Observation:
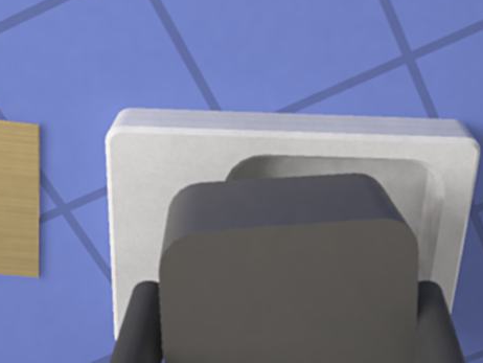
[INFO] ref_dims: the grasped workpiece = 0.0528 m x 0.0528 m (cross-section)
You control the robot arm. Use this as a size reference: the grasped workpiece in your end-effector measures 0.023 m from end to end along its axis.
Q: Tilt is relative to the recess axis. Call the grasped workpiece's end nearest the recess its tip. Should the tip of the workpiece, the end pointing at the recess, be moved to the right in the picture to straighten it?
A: Yes
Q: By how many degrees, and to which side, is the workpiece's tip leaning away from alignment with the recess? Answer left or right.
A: 5 degrees, left
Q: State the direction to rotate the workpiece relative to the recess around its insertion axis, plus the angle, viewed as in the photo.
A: clockwise, 3°
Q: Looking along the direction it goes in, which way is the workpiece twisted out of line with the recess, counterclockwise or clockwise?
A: It's twisted 3° counterclockwise out of line.
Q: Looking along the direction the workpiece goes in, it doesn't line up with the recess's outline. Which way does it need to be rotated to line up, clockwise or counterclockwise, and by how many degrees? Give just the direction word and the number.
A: clockwise 3
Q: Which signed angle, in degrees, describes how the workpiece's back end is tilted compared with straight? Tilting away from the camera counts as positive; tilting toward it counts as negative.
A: -7°
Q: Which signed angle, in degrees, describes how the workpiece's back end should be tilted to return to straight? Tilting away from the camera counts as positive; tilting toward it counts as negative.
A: +7°
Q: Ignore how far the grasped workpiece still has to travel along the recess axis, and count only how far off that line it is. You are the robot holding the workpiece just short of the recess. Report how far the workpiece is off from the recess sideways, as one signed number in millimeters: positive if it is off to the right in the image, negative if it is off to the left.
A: -13 mm
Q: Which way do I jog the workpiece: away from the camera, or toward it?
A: away
